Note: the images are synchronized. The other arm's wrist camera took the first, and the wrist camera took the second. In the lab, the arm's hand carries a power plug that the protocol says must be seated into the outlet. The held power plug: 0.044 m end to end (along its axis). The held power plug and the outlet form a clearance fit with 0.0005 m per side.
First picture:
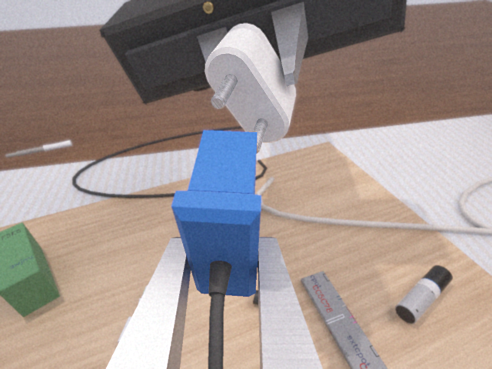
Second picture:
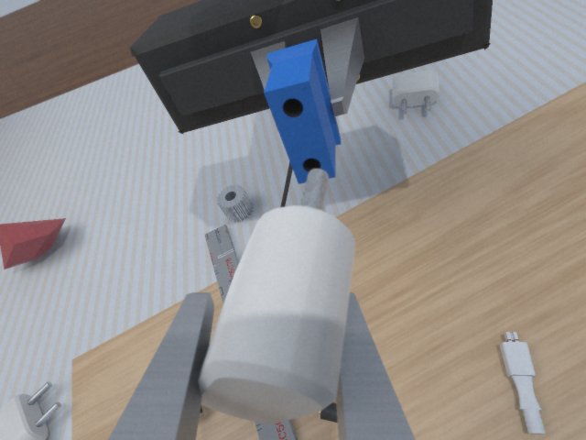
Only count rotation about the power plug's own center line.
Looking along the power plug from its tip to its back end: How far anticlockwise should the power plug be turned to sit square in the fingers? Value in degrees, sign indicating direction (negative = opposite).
-19
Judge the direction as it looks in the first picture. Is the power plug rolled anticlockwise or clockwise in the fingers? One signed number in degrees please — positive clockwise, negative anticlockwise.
-19
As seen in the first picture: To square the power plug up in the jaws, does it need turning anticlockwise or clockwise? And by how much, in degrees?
Clockwise, 19°
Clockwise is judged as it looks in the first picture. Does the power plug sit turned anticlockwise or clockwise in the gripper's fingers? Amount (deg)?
Anticlockwise, 19°
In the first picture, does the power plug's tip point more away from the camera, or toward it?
Toward
